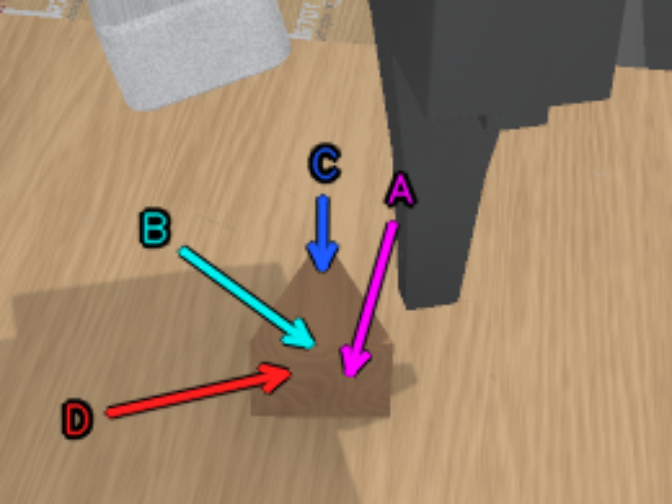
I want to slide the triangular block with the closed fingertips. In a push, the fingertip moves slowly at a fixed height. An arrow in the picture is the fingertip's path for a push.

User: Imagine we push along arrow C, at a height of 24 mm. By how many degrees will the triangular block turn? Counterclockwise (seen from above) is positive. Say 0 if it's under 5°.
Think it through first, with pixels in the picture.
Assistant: The push goes from (322, 199) to (322, 266).
In the picture, it goes mostly down.
The center of mass is at (321, 342). Projected to the push's height, it's at (321, 319).
The push's line passes through the center of mass.
Pushing down, through the center of mass, slides it with almost no turn.
Answer: 0
